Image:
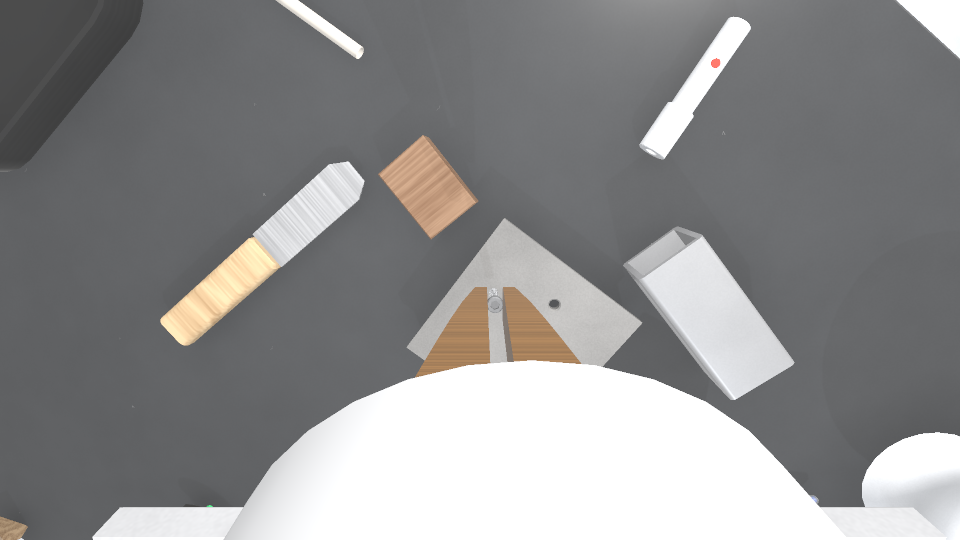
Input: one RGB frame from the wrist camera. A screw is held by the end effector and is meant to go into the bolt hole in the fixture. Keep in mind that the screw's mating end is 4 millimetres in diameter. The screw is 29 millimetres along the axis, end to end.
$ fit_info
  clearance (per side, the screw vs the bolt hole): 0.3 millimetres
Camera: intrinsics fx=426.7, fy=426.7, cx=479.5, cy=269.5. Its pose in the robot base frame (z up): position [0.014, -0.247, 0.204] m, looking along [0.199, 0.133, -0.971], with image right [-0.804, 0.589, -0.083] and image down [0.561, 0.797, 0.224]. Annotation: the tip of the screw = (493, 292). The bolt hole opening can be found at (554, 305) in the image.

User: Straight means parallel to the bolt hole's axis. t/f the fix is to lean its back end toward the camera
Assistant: false
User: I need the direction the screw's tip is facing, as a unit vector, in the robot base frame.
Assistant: [0.13, 0.04, -0.99]
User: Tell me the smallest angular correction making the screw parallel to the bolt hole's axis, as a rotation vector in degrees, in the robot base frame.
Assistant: [-3, 7, 0]
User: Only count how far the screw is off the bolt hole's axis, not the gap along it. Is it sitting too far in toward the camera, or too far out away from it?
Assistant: Too far in toward the camera
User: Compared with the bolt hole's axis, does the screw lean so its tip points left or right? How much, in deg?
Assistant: Left, 4.8°
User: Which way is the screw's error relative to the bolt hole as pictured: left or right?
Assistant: Left
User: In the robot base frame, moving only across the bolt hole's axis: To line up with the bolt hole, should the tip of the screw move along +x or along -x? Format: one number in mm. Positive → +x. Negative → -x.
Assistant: -18
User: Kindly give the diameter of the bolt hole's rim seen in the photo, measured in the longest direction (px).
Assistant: 10 px
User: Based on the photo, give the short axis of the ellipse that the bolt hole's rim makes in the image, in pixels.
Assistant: 10 px
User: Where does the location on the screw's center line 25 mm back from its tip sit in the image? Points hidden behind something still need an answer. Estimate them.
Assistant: (494, 303)
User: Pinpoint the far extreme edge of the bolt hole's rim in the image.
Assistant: (554, 310)
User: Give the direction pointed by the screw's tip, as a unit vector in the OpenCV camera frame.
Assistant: [0.01, -0.12, 0.99]
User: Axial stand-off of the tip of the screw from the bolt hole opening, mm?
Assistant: 5 mm
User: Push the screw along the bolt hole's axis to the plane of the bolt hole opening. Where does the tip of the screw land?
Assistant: (493, 289)
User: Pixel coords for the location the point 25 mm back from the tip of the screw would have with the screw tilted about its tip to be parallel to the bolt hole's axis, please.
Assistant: (489, 310)
